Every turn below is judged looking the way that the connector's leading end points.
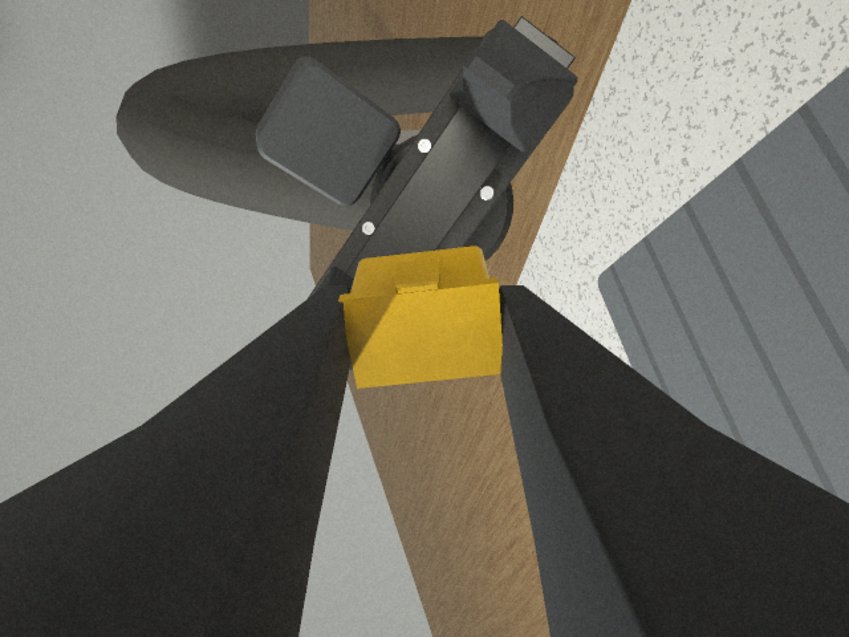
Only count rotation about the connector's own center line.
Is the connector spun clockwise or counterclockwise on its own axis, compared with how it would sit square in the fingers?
counterclockwise
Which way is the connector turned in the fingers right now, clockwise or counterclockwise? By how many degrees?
counterclockwise, 7 degrees
